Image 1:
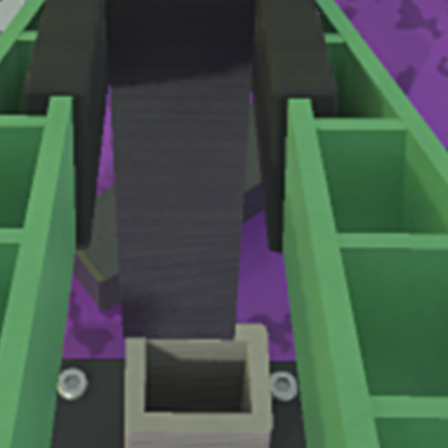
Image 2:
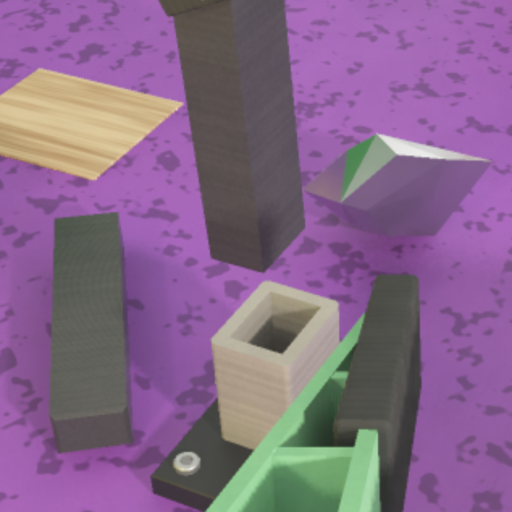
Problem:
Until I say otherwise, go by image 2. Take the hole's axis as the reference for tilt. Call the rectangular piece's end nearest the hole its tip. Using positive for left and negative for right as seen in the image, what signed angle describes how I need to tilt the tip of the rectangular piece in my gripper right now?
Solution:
2.1°
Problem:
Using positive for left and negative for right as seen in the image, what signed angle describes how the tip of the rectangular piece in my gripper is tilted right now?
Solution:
-2.1°
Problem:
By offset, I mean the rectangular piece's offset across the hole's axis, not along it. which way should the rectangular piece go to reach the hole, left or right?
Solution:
right
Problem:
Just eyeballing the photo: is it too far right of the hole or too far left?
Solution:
It's too far left.
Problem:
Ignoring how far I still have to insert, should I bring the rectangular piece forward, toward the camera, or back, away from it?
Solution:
I should bring it back.
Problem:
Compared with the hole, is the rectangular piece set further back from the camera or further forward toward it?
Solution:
Further forward
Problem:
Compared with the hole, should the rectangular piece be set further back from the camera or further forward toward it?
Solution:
Further back
